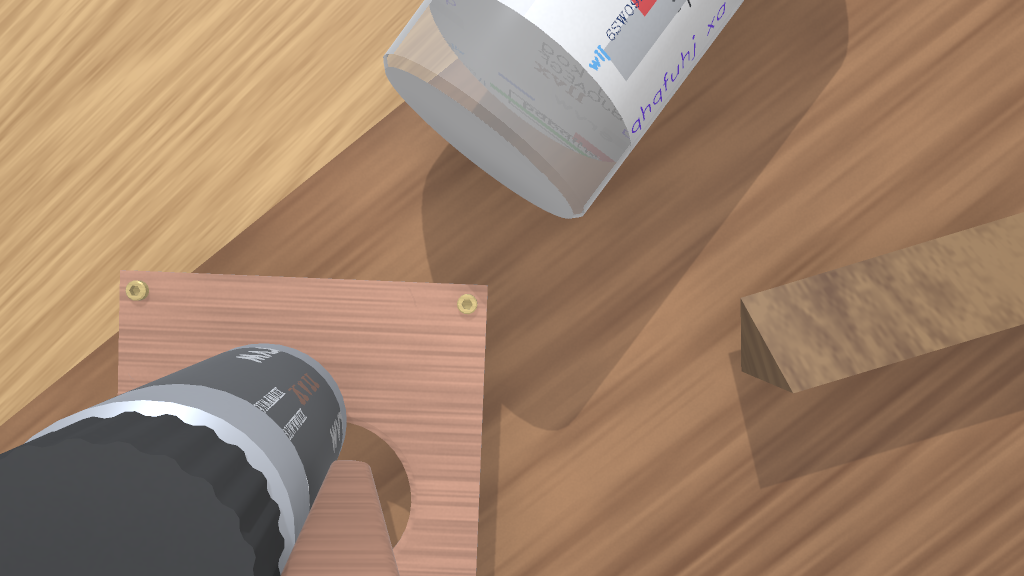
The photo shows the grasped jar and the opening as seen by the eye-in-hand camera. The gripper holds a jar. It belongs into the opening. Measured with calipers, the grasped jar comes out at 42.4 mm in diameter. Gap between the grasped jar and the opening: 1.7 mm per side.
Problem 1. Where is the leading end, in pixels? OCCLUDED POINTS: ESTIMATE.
(264, 422)
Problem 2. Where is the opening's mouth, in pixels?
(330, 500)
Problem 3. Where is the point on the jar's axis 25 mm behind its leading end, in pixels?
(231, 454)
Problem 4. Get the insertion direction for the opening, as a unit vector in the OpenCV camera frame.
[0.00, -0.03, 1.00]
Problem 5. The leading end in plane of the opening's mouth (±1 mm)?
no
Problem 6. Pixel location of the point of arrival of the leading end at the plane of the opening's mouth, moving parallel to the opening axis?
(281, 411)
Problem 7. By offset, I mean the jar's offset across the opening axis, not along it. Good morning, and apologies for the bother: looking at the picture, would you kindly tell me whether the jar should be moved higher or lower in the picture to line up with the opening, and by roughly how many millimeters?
Lower, by 25.8 mm
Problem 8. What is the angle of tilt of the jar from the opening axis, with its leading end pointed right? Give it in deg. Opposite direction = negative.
-10
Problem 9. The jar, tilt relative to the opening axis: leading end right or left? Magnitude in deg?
left, 10°
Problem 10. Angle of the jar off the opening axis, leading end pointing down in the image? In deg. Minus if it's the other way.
1
